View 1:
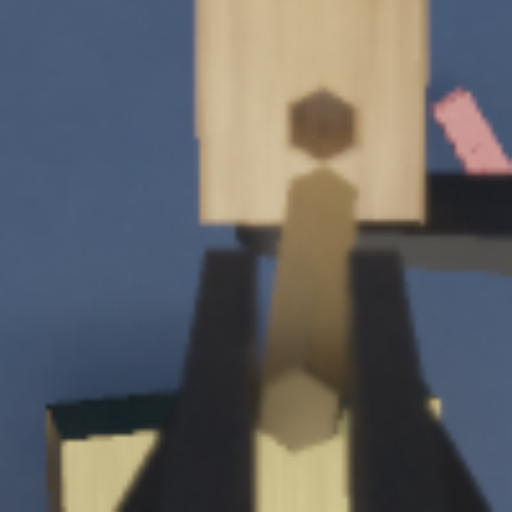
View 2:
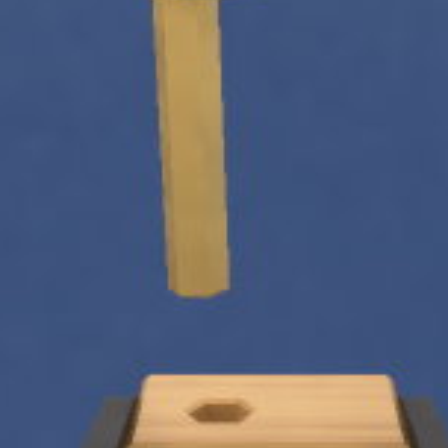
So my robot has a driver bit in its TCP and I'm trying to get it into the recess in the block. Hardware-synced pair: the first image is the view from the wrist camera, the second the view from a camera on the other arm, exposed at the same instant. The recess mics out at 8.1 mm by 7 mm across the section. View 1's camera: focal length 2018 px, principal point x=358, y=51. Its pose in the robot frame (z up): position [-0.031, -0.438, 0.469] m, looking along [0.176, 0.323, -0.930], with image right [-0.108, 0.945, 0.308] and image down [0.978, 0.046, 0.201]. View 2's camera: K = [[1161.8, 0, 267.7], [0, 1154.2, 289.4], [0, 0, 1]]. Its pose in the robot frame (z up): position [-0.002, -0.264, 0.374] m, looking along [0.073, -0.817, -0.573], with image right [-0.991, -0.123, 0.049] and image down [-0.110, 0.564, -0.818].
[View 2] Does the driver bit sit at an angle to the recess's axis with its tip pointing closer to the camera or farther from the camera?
closer

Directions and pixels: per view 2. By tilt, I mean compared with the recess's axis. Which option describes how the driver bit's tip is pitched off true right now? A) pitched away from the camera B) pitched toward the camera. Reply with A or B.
B
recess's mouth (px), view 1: x=322, y=127
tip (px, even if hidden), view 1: x=321, y=200
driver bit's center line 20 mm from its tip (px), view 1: x=312, y=284
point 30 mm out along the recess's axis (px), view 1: x=318, y=228
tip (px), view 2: x=198, y=291
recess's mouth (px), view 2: x=220, y=410
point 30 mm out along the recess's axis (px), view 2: x=217, y=177
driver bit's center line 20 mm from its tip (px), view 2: x=191, y=128
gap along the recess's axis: 16 mm
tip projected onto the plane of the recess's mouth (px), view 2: x=201, y=410
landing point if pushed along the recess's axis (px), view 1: x=323, y=149

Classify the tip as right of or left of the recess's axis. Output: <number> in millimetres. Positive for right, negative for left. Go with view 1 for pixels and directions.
0
